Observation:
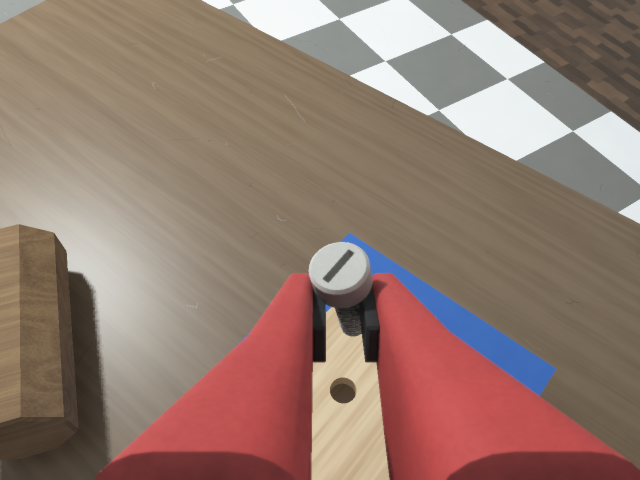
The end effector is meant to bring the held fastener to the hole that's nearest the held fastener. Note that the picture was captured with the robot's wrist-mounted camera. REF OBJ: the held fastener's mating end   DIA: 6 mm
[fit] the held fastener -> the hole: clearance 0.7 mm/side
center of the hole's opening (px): [343, 390]
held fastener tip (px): [353, 324]
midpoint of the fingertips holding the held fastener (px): [341, 288]
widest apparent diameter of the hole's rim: 27 px
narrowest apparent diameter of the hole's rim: 26 px
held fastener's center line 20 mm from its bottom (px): [341, 277]
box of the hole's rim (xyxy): [329, 377, 356, 403]
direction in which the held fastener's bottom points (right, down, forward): [0.16, 0.56, 0.81]
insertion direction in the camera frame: [0.00, 0.57, 0.82]
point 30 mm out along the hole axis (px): [347, 345]
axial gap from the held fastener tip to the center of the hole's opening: 39.9 mm
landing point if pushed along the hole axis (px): [346, 389]
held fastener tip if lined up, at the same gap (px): [349, 325]
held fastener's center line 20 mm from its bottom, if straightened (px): [359, 277]

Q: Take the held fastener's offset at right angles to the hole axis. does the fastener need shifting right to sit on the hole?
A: no

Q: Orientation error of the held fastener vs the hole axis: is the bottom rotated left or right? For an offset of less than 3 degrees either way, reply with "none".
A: right

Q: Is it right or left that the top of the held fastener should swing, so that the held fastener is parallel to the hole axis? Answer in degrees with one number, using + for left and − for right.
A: -9

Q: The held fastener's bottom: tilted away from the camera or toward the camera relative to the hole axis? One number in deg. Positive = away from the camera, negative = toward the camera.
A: 1
